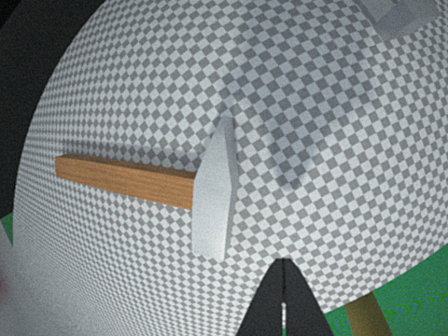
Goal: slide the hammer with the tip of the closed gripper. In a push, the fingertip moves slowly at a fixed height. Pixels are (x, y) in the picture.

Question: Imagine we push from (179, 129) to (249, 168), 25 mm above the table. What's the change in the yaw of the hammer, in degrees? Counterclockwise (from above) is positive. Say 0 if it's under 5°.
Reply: -34
